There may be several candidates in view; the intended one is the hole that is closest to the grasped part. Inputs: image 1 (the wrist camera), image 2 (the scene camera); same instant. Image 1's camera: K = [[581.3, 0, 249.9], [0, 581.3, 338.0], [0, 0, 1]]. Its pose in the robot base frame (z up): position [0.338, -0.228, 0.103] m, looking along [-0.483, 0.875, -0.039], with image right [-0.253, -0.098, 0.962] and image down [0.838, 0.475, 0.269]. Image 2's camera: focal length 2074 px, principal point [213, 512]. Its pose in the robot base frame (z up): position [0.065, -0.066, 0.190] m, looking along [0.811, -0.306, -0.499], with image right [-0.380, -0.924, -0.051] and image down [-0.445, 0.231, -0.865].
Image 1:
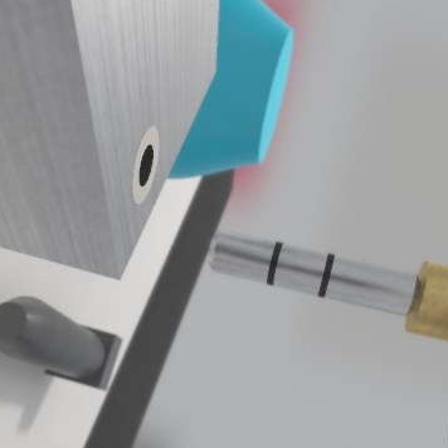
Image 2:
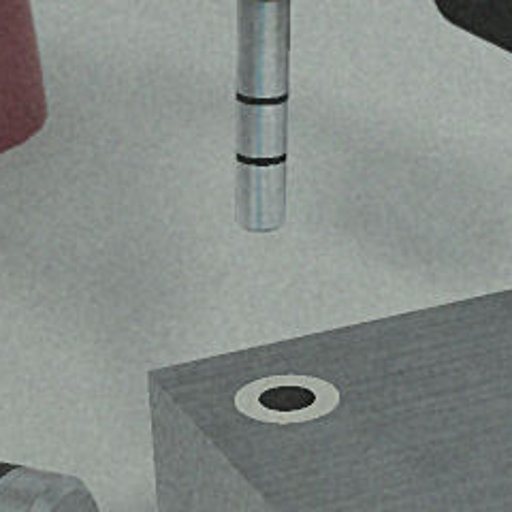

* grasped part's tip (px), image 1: [212, 249]
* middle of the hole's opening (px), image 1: [146, 165]
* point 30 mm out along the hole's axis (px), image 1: [320, 212]
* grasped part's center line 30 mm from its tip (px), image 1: [416, 296]
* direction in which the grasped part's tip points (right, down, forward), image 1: [-0.97, -0.24, 0.09]
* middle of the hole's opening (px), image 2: [287, 398]
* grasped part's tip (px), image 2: [260, 226]
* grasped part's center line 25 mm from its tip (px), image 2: [263, 28]
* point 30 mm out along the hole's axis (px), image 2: [278, 164]
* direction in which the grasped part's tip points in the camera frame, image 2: [-0.01, 0.88, 0.48]
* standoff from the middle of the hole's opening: 16.0 mm
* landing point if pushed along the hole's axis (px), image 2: [264, 342]
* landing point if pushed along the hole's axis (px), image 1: [107, 220]
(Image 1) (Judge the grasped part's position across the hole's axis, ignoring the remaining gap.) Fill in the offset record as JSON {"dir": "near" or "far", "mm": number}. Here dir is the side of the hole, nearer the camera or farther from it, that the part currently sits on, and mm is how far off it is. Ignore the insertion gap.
{"dir": "near", "mm": 13.2}
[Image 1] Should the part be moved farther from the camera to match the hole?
Yes
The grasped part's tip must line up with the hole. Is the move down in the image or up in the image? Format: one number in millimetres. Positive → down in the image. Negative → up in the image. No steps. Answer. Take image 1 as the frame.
-9.6
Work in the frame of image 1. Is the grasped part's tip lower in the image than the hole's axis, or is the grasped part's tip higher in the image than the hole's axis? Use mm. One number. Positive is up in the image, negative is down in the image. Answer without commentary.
-9.6
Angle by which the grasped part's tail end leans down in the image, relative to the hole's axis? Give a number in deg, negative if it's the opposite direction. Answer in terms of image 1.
-2
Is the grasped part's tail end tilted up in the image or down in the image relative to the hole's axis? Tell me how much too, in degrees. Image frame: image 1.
up, 2°
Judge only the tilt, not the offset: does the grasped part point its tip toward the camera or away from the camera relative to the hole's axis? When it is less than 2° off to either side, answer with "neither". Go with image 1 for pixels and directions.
away
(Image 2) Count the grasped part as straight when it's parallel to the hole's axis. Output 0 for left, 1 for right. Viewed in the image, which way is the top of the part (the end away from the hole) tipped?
1
